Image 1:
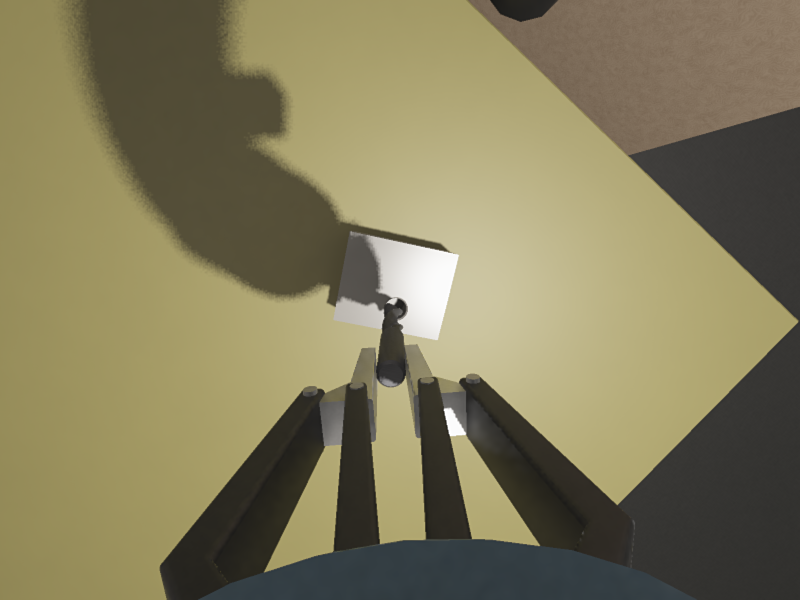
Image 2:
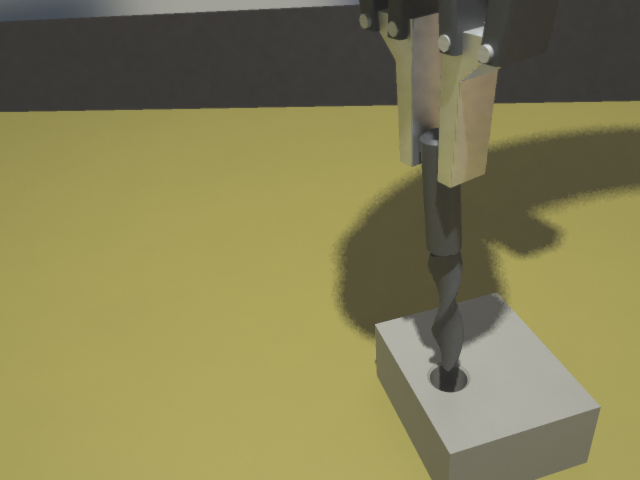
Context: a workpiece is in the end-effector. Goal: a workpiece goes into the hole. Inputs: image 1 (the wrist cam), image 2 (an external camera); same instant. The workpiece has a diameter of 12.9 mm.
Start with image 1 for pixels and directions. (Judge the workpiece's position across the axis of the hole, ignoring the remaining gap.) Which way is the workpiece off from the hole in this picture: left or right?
left

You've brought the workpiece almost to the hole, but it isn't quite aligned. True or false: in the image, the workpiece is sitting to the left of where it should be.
True

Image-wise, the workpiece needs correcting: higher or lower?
Lower

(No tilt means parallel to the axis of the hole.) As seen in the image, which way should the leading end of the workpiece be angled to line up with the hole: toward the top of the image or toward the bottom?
bottom

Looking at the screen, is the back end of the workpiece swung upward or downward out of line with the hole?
downward
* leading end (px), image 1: [393, 309]
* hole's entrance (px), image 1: [395, 309]
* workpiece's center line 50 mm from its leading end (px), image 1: [392, 333]
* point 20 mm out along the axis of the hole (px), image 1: [397, 315]
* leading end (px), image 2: [448, 360]
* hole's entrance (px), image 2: [448, 376]
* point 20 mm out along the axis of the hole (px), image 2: [450, 340]
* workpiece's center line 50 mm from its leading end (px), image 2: [444, 261]
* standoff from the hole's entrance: 6.8 mm
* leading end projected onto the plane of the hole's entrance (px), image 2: [448, 372]
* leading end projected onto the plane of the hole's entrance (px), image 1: [392, 307]

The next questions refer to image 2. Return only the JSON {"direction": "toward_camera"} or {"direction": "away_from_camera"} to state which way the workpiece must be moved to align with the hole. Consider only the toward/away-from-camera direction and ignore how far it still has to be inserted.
{"direction": "toward_camera"}
